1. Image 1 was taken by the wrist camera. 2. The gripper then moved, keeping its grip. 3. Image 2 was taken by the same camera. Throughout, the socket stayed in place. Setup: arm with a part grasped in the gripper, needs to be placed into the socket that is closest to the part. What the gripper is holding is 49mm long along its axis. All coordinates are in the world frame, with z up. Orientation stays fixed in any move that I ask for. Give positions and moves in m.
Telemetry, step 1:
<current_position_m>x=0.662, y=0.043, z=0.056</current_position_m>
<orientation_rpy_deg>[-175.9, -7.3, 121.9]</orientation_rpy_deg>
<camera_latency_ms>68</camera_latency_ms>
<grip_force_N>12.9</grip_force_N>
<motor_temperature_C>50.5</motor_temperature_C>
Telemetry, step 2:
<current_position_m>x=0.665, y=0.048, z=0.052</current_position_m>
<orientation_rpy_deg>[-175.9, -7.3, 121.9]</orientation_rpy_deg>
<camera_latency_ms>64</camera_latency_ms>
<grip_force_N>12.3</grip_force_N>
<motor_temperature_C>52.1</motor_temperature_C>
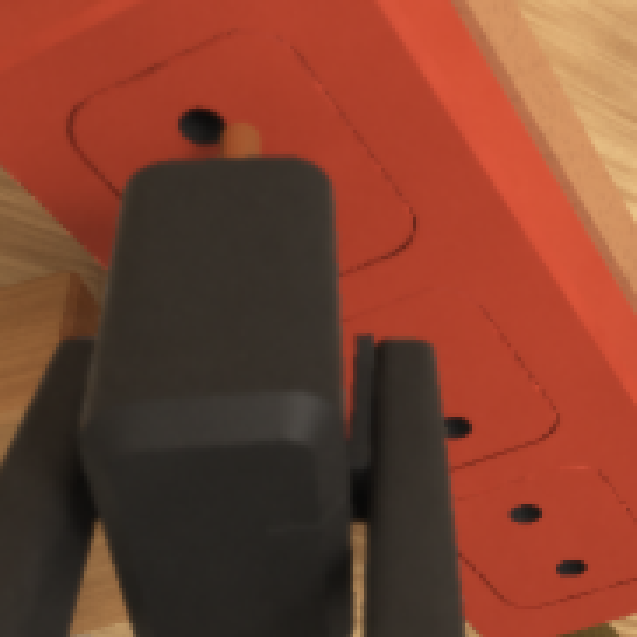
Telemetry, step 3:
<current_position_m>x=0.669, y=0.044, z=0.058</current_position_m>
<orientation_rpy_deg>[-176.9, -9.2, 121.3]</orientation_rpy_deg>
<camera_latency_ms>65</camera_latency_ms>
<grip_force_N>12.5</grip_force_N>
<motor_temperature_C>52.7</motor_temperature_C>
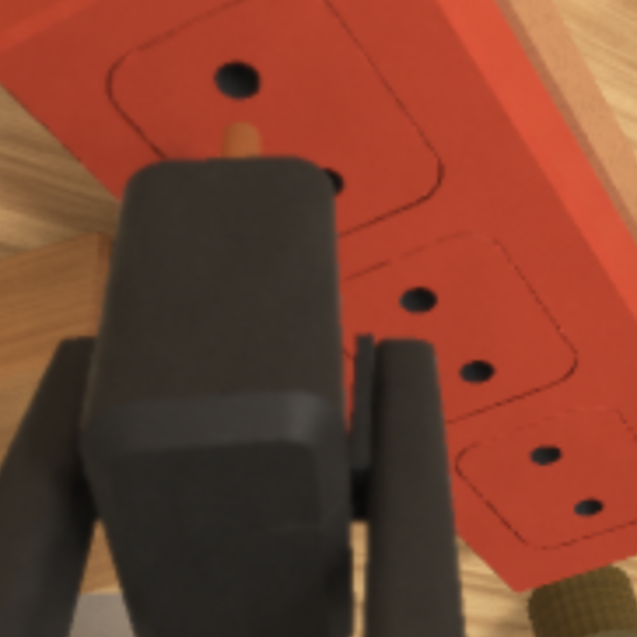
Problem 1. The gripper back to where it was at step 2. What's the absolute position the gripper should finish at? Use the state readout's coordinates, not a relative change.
x=0.665, y=0.048, z=0.052
